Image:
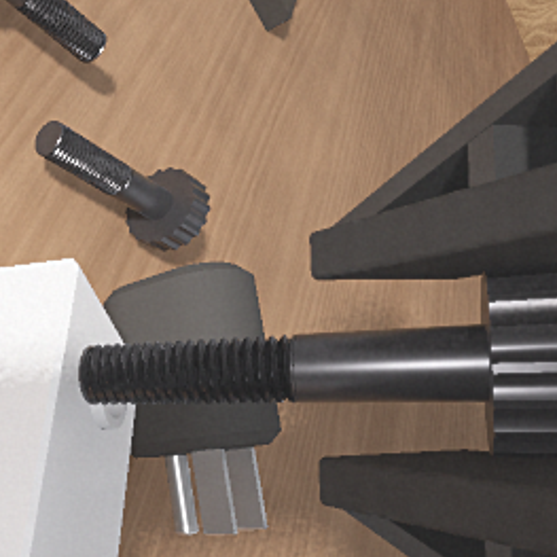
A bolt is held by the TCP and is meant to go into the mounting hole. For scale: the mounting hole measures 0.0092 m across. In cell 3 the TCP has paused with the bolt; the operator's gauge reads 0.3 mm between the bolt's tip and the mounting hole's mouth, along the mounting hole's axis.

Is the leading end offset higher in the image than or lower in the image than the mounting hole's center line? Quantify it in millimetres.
1.7 mm higher
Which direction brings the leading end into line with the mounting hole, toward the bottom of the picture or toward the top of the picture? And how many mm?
1.7 mm down
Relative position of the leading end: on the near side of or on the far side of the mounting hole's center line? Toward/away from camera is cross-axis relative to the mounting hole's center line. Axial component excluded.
Near side
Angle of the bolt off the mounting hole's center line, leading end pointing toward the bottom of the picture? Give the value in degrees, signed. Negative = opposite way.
-1
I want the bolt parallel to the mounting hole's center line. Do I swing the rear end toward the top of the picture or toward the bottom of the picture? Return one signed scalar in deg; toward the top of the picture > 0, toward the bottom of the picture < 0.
+1
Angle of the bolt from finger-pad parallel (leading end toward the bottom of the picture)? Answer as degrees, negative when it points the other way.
0
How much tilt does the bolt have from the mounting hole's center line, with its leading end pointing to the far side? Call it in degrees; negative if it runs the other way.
+2
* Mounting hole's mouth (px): (114, 386)
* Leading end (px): (89, 375)
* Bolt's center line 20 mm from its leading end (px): (255, 369)
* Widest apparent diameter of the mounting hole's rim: 64 px
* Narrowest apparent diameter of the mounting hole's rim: 21 px
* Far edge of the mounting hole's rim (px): (124, 386)
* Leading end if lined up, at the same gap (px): (116, 386)
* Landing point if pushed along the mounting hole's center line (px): (87, 375)
